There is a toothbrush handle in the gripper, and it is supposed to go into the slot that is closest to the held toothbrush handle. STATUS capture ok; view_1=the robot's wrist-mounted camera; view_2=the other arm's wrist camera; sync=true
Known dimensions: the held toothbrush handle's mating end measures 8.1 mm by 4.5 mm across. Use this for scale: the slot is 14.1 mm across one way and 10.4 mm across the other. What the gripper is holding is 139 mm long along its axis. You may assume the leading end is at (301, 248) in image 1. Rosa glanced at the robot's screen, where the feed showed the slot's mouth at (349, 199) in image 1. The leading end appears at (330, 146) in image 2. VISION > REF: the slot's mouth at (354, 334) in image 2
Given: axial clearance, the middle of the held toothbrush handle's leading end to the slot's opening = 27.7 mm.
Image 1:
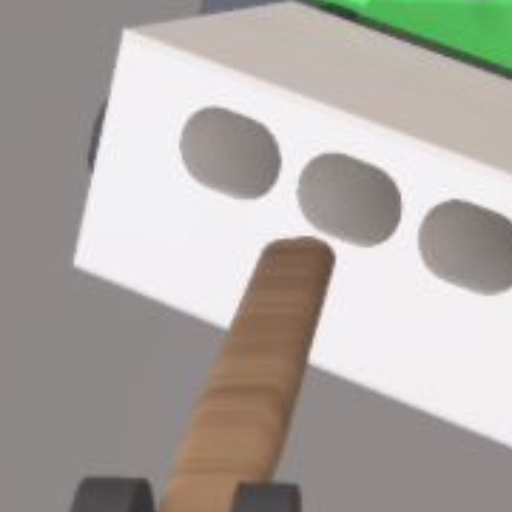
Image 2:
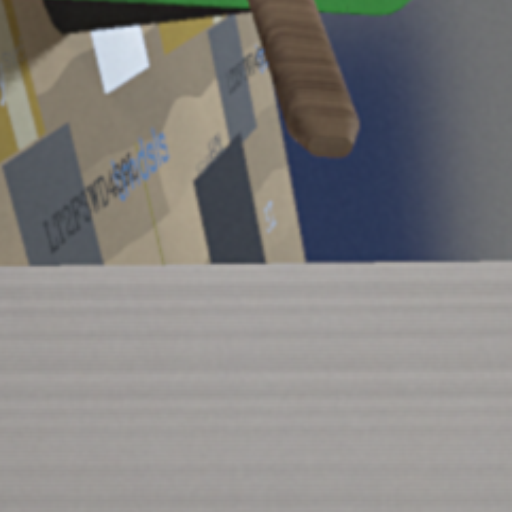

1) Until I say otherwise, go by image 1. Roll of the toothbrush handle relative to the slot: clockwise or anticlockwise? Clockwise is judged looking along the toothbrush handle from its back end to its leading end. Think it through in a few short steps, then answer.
Across its leading end, its midline runs from (279, 249) to (323, 248)
Matched to the slot, that would run from (280, 242) to (323, 255)
So it's rolled about 18° anticlockwise
=> anticlockwise
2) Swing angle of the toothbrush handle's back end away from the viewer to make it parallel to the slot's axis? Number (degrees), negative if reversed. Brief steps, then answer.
Leading end at (301, 248)
50 mm back along its center line: (241, 416)
If it were straight, that would be at (66, 364)
The difference has a component of 119.4 px toward the viewer
At about 10.4 px/mm, that's 119.4 / 10.4 = 11.5 mm
Its back end leans asin(11.5 / 50) = 13° that way, so its leading end points away from the viewer
=> 13
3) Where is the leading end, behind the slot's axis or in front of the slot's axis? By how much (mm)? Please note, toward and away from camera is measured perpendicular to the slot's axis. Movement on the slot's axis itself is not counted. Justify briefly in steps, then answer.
Image 1: leading end at (301, 248), slot at (349, 199)
Image 2: leading end at (330, 146), slot at (354, 334)
Let g be the gap along the axis, d the offset away from image 1's camera, and s the offset downward in image 1
s ≈ 2.7 mm
In image 1 it looks 6.8 mm out along the axis: 0.4 g + 0.92 d - 0.01 s = 6.8
In image 2 it looks 19.6 mm out along the axis: 0.71 g - 0.37 d - 0.6 s = 19.6
Solving: g = 27.5 mm, d = -4.5 mm
=> in front, 4.5 mm
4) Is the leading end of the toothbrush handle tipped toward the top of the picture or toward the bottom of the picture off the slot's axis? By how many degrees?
up, 11 degrees
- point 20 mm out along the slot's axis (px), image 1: (284, 229)
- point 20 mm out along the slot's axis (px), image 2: (373, 200)
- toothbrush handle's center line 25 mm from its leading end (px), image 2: (289, 25)
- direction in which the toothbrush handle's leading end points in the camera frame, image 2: [0.28, 0.71, -0.65]
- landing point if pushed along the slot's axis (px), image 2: (296, 325)
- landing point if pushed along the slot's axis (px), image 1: (390, 205)
